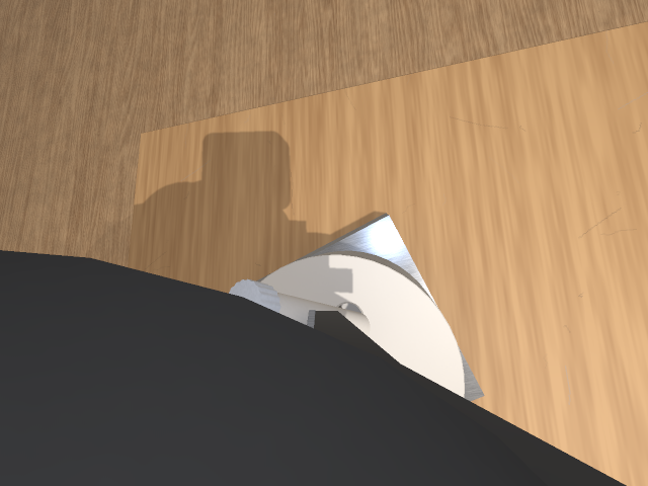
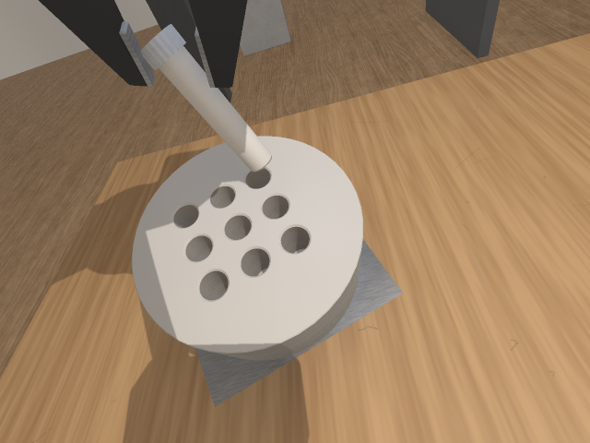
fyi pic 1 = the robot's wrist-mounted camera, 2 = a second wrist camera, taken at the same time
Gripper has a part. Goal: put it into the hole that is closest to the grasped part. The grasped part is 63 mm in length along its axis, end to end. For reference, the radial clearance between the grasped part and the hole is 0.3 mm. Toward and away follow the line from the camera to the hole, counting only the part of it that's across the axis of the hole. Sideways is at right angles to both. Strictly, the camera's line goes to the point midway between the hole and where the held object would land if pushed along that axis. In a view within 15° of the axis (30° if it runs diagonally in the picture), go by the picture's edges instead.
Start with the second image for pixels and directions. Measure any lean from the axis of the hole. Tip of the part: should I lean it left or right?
Left.
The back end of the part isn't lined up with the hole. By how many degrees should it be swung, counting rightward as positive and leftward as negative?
+18°
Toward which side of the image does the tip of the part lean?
Right
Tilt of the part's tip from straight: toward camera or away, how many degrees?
Toward, 27°
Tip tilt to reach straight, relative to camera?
27° away from the camera.
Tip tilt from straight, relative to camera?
27° toward the camera.
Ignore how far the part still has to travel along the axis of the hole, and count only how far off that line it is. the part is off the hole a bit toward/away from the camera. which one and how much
toward, 2.9 mm
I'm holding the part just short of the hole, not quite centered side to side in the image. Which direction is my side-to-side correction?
Leftward.
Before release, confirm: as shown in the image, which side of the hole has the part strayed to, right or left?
Right
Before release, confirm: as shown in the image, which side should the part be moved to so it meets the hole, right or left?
Left
